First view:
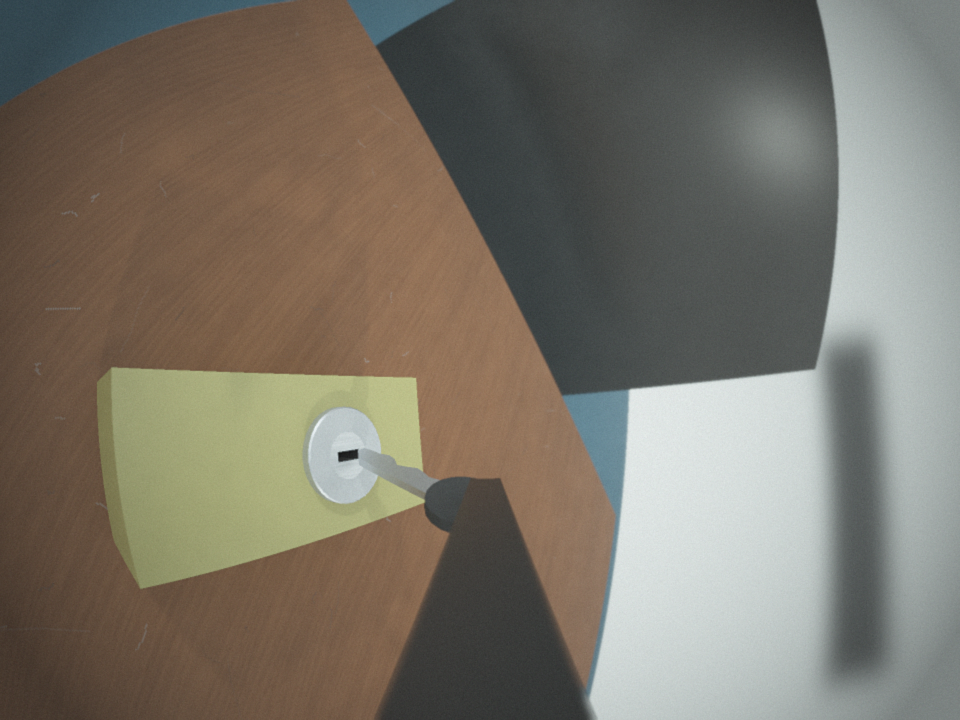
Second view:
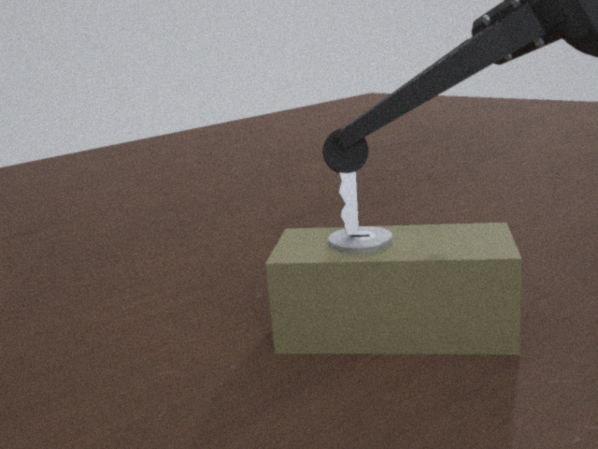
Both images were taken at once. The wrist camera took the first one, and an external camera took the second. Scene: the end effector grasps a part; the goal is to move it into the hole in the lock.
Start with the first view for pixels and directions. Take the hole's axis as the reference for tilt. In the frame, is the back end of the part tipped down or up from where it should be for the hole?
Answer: down
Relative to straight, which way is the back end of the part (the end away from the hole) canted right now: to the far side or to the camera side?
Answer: Far side
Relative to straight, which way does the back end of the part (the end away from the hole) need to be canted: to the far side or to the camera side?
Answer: Camera side
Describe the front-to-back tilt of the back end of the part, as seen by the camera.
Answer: Leaning away from the camera
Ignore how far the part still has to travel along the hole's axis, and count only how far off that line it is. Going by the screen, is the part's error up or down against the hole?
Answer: The error is up on the screen.
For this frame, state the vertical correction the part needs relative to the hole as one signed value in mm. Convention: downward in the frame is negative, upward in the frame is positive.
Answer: -1.0 mm
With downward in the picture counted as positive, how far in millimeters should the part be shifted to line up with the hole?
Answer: +1.0 mm
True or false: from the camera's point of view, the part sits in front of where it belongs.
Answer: False
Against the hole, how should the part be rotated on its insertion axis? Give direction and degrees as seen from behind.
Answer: Clockwise 15°
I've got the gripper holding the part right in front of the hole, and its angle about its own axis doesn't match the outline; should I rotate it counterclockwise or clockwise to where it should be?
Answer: Rotate it 15° clockwise.
